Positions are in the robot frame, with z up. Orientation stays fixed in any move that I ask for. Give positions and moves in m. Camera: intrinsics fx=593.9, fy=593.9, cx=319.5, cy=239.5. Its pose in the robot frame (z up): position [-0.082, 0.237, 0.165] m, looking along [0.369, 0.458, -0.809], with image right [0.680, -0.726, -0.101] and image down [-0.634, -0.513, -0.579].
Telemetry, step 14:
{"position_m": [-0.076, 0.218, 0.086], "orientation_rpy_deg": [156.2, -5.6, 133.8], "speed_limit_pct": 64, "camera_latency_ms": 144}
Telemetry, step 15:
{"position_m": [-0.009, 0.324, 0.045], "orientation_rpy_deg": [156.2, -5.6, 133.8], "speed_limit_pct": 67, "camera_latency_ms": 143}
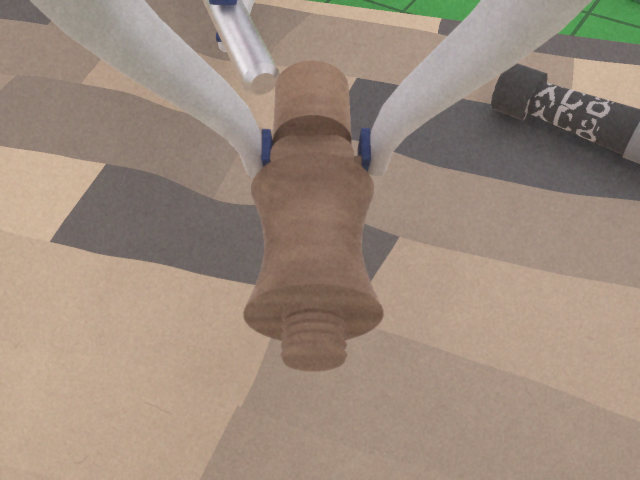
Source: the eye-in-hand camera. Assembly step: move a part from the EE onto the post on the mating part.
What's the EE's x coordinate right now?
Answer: -0.009

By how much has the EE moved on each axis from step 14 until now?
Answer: [0.067, 0.106, -0.041]

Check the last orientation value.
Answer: [156.2, -5.6, 133.8]

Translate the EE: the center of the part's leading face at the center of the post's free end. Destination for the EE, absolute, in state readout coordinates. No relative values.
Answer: [-0.013, 0.341, 0.041]
